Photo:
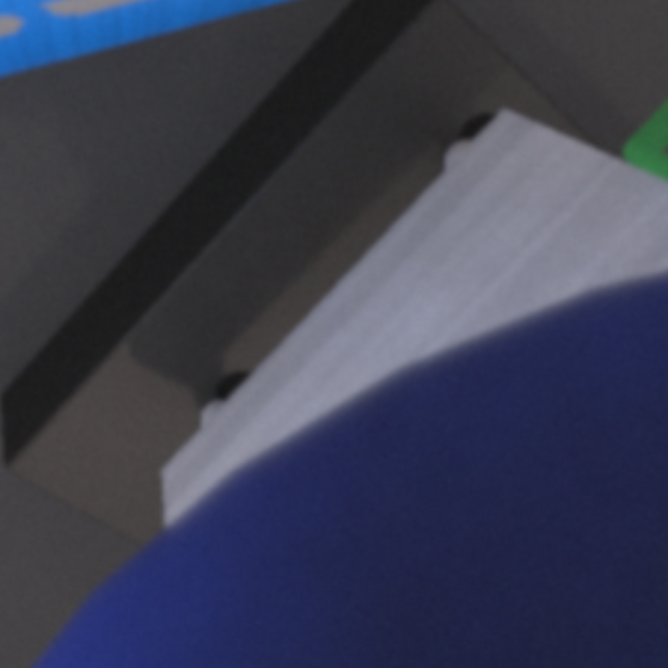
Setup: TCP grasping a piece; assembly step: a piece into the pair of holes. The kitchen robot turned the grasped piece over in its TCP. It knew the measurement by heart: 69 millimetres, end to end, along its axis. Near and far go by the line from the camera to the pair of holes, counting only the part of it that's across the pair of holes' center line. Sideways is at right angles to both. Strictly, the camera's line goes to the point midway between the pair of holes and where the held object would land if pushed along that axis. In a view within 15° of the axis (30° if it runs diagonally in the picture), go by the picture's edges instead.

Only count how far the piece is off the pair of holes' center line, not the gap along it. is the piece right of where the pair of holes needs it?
no
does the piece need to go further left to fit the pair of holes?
no
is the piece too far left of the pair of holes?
yes
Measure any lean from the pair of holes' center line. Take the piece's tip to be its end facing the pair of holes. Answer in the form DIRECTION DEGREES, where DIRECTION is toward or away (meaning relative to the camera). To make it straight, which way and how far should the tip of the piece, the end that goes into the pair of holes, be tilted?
toward 13
